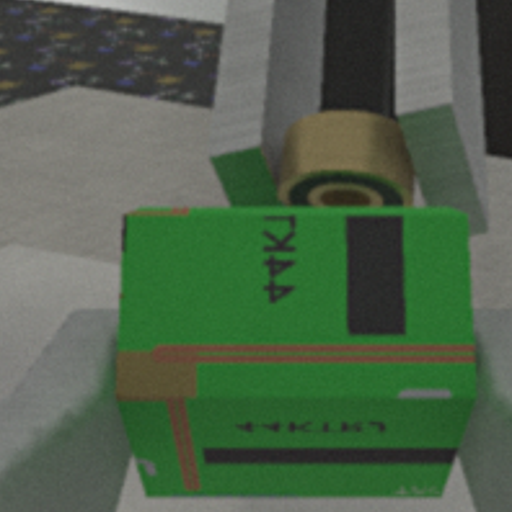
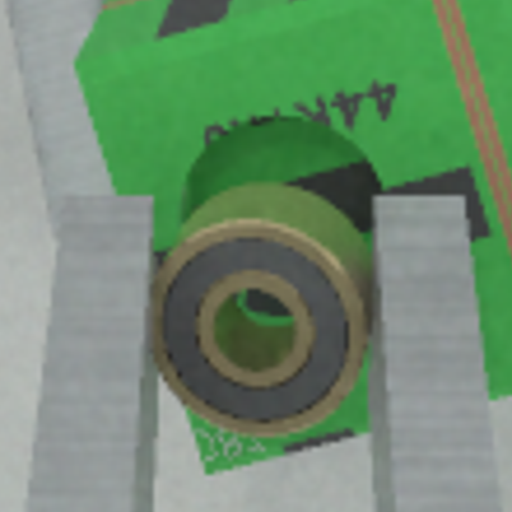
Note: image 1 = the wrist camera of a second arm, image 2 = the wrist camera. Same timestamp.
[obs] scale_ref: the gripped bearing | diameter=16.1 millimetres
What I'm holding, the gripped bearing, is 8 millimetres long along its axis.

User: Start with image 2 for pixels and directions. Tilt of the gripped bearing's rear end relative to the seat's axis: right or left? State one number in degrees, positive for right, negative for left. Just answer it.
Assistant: -5.5

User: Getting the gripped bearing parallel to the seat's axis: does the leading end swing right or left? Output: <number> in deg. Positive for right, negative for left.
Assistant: -5.5

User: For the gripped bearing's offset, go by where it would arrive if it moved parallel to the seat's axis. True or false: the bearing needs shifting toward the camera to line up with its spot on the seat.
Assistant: True

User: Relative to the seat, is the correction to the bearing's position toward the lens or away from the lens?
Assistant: Toward the lens
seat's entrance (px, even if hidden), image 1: (340, 265)
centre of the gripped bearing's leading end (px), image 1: (345, 200)
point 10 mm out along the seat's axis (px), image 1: (339, 187)
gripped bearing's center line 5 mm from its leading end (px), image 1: (348, 161)
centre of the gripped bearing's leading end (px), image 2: (271, 287)
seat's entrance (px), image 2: (283, 216)
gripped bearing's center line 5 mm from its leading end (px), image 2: (260, 314)
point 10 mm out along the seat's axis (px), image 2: (275, 268)
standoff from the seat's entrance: 9.2 mm
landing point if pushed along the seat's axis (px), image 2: (279, 238)
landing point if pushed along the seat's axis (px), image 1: (346, 271)
